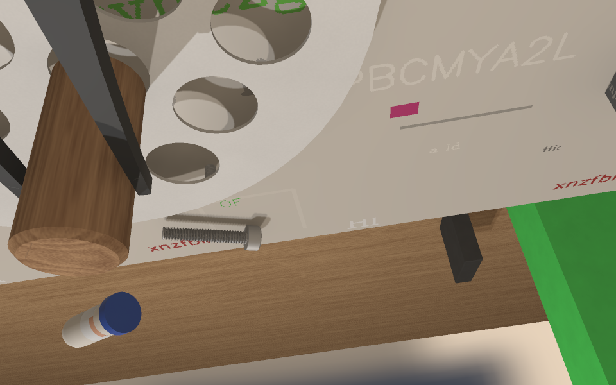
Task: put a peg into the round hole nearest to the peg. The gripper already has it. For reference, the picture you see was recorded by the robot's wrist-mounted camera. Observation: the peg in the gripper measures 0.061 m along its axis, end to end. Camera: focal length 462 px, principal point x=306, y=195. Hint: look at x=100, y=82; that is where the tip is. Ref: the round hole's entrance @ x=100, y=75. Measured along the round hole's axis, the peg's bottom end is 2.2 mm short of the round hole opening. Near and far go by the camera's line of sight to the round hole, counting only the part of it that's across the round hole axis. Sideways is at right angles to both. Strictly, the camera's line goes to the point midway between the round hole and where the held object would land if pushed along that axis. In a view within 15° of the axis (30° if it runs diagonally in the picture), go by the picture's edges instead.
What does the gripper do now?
It's lined up and straight, so push it straight in.
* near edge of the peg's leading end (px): x=105, y=55
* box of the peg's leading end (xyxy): [59, 53, 139, 107]
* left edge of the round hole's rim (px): x=47, y=62
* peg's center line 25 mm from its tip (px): x=89, y=144
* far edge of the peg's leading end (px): x=96, y=105
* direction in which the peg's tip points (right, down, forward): [-0.10, -0.85, 0.51]
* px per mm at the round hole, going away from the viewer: 2.2
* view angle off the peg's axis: 47 degrees
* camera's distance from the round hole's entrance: 16.7 cm
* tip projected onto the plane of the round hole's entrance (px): x=101, y=77
